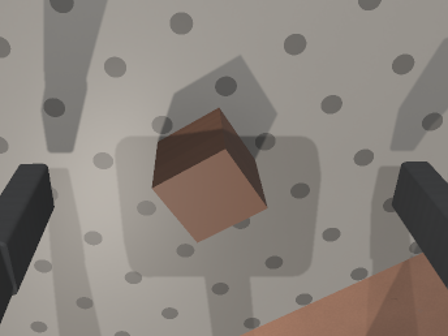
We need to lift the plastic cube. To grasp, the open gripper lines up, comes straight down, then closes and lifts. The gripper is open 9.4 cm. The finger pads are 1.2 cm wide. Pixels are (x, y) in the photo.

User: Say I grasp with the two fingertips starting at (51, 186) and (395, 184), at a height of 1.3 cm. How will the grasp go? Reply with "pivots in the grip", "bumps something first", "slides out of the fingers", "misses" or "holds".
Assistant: holds
